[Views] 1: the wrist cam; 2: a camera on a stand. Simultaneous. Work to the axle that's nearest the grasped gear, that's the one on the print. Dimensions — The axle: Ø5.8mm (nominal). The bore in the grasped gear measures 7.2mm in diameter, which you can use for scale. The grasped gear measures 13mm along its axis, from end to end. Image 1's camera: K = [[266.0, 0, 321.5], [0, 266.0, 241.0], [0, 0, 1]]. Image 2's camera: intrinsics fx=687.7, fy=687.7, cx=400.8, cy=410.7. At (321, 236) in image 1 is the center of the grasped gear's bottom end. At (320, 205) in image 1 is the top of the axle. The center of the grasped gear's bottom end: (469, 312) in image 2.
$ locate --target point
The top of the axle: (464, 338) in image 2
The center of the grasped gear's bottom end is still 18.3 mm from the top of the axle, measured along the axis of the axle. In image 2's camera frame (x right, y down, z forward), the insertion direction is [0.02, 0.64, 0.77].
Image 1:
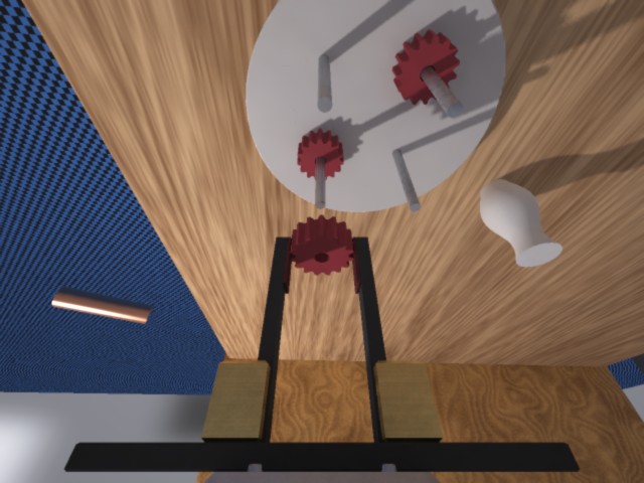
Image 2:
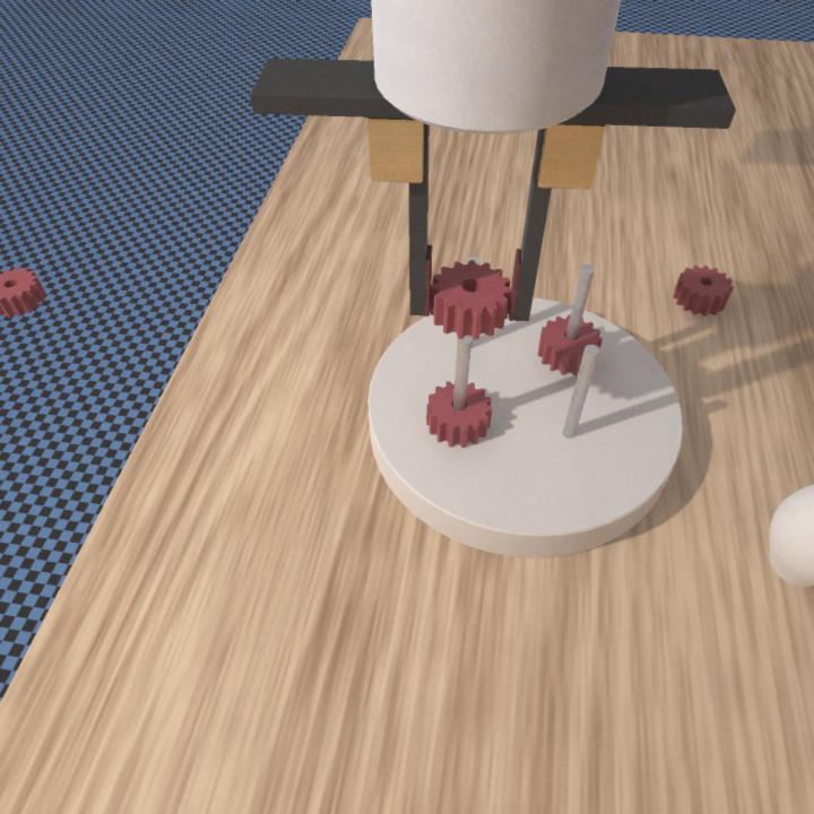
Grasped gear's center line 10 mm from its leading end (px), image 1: (322, 252)
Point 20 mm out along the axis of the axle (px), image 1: (320, 232)
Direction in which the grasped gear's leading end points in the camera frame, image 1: [-0.01, -0.76, 0.65]
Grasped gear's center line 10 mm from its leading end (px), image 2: (470, 292)
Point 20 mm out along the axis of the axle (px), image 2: (467, 301)
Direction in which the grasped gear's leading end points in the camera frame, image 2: [0.01, 0.64, 0.77]
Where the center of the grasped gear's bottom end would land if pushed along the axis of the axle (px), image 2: (466, 346)
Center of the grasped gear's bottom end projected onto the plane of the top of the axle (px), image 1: (321, 211)

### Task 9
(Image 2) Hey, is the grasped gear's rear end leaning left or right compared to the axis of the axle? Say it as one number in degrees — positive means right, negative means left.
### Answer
0

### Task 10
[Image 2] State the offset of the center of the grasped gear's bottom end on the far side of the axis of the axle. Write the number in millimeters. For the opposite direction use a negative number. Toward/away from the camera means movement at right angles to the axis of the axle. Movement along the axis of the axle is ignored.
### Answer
-4.5

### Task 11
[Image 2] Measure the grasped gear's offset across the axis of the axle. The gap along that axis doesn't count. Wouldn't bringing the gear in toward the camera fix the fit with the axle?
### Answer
No

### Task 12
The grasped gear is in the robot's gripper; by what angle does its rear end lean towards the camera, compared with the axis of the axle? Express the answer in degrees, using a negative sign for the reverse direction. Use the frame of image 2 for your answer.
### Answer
0
